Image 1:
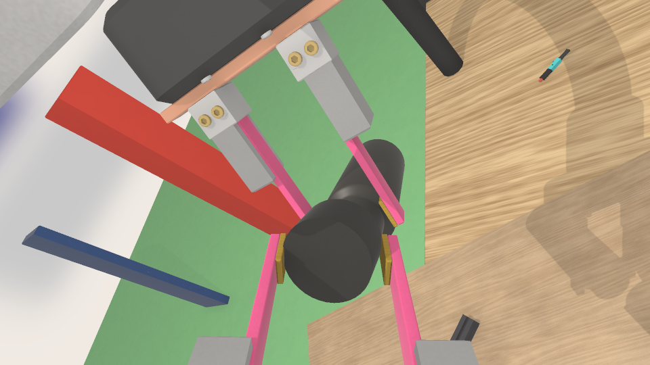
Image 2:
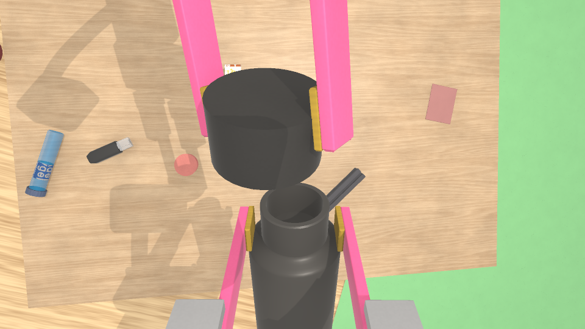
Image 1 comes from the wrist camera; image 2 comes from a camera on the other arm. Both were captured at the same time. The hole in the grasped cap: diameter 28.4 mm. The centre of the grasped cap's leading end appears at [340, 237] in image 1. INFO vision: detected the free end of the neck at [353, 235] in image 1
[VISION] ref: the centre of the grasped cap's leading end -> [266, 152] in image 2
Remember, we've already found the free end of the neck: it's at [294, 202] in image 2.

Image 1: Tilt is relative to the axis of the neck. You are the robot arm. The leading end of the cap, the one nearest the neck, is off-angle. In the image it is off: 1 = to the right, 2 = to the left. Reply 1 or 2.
1
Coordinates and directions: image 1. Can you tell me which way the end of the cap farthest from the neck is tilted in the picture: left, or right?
Left
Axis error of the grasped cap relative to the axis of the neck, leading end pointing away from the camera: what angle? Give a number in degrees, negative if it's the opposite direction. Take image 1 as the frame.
2
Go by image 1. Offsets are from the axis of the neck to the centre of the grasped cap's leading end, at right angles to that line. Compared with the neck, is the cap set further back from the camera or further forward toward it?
Further forward
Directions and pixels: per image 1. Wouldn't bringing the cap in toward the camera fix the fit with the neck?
No
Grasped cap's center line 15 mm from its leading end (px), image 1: [329, 255]
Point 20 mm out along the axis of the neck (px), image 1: [345, 257]
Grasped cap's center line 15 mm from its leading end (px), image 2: [265, 109]
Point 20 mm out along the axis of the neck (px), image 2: [294, 159]
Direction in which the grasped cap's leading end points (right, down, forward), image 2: [-0.04, 0.77, 0.64]
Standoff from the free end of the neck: 31.2 mm
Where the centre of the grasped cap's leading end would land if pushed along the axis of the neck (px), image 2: [270, 227]
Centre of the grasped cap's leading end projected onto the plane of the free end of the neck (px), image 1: [354, 205]
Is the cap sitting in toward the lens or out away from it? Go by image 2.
in
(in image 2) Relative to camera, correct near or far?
Far
